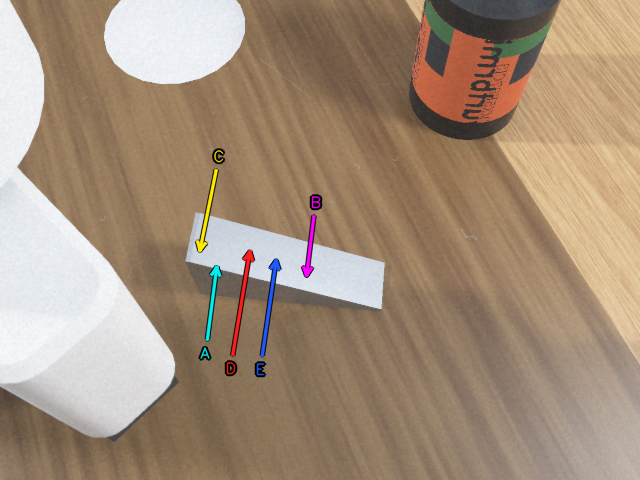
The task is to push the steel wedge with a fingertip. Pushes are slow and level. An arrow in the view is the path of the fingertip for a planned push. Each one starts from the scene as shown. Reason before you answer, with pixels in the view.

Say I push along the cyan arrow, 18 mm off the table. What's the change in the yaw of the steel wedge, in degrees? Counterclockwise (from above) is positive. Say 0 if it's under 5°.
Center of mass: (265, 266)
Path: (207, 339) to (216, 267)
Looking along the push, its line passes 21 mm left of the center of mass.
Pushing on the left turns it clockwise.
Answer: -24

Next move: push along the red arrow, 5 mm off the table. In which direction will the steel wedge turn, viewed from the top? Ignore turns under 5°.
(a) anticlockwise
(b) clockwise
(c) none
Center of mass: (265, 266)
Path: (232, 354) to (249, 251)
Looking along the push, its line passes 10 mm left of the center of mass.
Pushing on the left turns it clockwise.
Answer: b

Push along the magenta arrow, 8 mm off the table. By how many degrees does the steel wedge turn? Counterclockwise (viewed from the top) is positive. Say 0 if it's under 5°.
Center of mass: (265, 266)
Path: (313, 216) to (306, 275)
Looking along the push, its line passes 19 mm left of the center of mass.
Pushing on the left turns it clockwise.
Answer: -34
